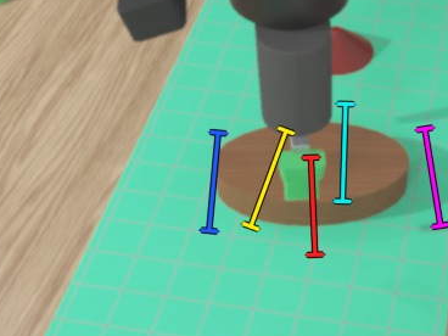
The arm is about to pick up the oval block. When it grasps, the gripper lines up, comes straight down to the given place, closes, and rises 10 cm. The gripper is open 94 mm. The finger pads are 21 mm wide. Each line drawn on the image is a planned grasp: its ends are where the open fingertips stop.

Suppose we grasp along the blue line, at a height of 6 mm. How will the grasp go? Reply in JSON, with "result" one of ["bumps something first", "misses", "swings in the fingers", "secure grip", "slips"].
{"result": "slips"}
